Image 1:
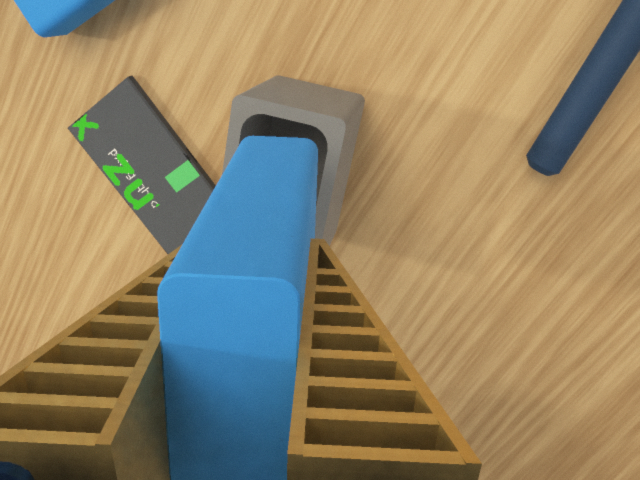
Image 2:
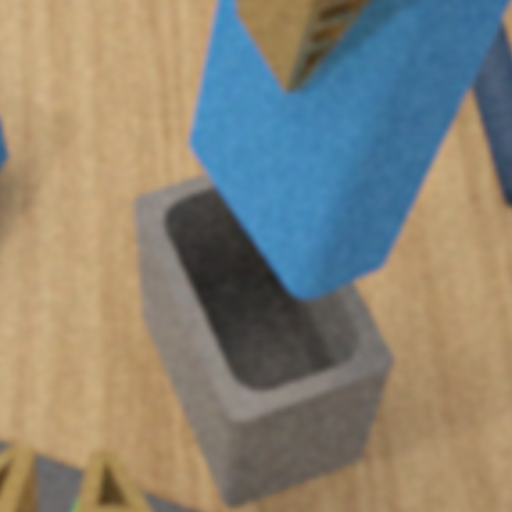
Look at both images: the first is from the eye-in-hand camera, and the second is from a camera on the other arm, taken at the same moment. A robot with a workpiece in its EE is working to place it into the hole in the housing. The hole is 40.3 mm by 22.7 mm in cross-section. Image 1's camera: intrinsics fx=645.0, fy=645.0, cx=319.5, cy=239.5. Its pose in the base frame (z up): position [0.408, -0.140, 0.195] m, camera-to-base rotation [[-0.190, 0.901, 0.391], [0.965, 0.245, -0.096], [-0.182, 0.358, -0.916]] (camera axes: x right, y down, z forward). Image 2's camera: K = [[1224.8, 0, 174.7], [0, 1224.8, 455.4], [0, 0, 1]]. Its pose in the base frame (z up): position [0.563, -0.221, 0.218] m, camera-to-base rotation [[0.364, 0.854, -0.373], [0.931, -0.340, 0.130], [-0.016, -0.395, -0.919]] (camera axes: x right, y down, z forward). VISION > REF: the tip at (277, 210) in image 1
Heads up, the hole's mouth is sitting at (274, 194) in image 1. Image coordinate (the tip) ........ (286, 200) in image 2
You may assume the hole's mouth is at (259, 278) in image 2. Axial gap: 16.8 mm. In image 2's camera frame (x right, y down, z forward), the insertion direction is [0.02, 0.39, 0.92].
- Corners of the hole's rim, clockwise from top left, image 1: (244, 109), (331, 130), (302, 273), (222, 253)
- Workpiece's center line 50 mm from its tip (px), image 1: (250, 317)
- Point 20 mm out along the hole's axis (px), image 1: (253, 220)
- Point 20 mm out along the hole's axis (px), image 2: (265, 210)
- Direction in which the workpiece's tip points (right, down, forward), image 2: [-0.13, 0.45, 0.89]
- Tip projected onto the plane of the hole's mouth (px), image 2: (279, 257)
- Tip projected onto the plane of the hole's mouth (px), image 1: (293, 190)
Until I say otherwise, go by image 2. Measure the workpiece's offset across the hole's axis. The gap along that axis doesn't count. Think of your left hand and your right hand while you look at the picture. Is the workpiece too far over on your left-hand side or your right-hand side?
It's too far over on the right-hand side.
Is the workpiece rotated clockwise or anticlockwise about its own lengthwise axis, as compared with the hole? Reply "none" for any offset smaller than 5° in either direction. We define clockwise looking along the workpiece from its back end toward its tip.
Anticlockwise
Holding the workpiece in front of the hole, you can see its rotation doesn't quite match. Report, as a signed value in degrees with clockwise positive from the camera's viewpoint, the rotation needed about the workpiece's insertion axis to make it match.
+8.7 degrees
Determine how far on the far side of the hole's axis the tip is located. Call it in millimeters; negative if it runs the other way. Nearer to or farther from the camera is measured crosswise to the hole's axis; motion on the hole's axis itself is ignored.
4.4
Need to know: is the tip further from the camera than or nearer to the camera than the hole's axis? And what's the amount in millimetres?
Further, 4.4 mm
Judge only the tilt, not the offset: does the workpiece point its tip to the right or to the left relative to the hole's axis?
Left
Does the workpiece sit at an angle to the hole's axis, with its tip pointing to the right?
No
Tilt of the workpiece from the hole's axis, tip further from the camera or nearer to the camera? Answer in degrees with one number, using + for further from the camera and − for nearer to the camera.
-4.5
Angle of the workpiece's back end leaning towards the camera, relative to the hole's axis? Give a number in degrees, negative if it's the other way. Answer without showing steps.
-4.5
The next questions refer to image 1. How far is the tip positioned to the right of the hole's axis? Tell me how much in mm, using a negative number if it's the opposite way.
5.1
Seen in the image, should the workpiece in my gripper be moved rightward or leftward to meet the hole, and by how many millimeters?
Leftward, 5.1 mm
